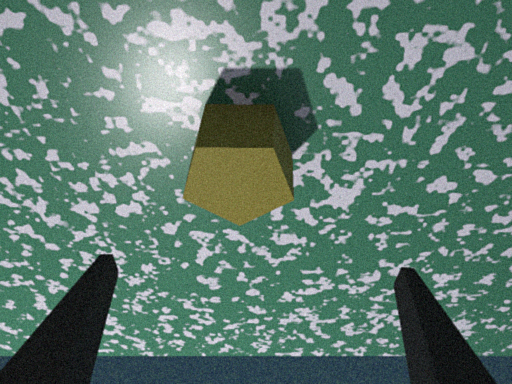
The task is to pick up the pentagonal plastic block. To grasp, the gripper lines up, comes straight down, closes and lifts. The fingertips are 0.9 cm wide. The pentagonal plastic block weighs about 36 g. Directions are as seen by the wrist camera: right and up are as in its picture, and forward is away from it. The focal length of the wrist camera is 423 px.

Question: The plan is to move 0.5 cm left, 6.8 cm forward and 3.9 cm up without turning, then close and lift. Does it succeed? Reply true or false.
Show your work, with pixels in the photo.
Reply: Open fingertips: (156, 146) and (333, 154)
Their height above the table: 0.7 cm
Way in: clear.
The fingers overlap it by 2.1 cm from their tips.
Width at the pads: 4.4 cm
Once gripped, the pads press on it about 20° from head-on.
Weight: about 36 g
Center of mass: (239, 162), 0.2 cm horizontally from the middle of where it's gripped
The pads can hold that.
Answer: true

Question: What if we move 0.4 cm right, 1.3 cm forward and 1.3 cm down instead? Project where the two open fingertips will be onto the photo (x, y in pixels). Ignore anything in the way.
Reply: (144, 299) and (397, 311)

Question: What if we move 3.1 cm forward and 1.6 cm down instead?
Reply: (145, 293) and (367, 303)
